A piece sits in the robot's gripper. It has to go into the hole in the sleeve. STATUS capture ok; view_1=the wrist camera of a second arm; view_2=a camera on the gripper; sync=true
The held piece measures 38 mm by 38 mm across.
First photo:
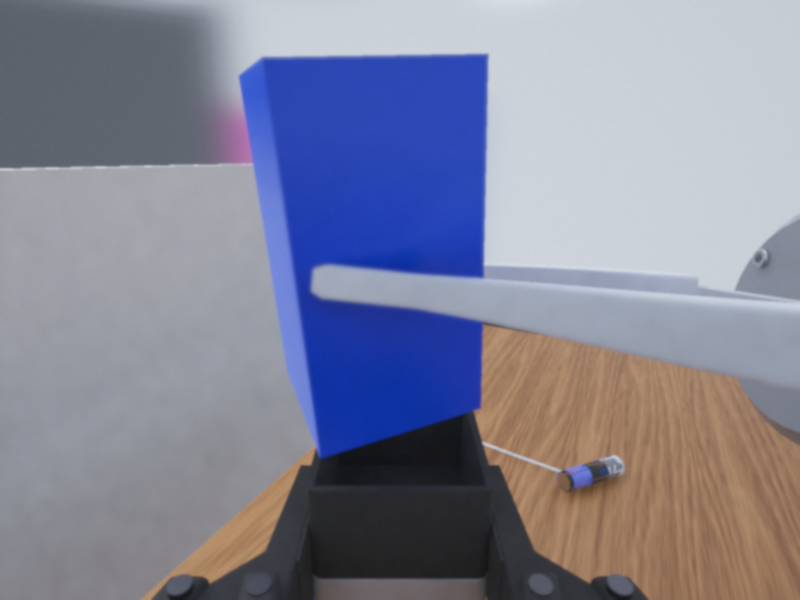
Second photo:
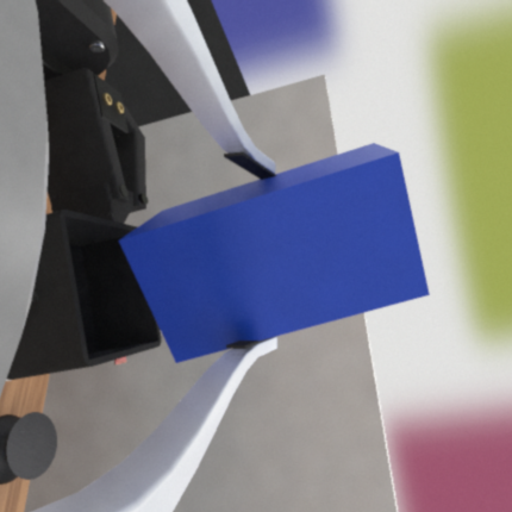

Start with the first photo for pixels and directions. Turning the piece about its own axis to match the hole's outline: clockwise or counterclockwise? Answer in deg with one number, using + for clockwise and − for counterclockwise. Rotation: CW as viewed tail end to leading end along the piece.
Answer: +23

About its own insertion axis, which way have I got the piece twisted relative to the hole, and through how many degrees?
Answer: Counterclockwise, through 23 degrees.

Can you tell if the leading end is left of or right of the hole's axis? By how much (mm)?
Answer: 6.0 mm left

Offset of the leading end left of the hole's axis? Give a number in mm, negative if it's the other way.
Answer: +6.0

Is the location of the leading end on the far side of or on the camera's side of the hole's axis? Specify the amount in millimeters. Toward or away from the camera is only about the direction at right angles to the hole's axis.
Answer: 0.7 mm to the far side

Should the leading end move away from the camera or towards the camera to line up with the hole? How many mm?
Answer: 0.7 mm towards

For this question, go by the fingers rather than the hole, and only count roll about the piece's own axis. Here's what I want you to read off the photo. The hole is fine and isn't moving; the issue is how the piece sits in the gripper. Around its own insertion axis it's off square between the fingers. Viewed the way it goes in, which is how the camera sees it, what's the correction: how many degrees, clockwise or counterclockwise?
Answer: 21 degrees clockwise

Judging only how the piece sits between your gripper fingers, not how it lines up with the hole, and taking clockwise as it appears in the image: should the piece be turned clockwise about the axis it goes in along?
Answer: Yes

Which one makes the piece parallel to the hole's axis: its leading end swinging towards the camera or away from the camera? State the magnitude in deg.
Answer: 5° towards

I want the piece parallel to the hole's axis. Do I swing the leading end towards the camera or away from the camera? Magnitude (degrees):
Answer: 5° towards

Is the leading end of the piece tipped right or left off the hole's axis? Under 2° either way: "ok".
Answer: Right

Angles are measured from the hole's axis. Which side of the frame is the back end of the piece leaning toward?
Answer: Left
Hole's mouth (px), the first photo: (399, 435)
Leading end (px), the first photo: (376, 388)
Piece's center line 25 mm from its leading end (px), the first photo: (368, 296)
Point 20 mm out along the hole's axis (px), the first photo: (399, 365)
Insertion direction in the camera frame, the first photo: [0.00, 0.95, 0.30]
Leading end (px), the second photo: (168, 280)
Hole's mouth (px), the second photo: (118, 287)
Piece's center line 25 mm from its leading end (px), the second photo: (243, 258)
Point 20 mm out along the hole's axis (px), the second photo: (178, 274)
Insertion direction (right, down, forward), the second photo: [-0.97, 0.18, 0.18]
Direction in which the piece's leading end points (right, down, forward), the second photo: [-0.95, 0.27, 0.13]
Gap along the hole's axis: 13.6 mm
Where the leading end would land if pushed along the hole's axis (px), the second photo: (129, 288)
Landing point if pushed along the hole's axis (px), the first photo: (376, 434)

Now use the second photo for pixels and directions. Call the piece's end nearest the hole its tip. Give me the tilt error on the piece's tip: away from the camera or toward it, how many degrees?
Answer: Toward the camera, 3°

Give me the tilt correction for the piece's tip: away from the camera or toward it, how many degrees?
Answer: Away from the camera, 3°
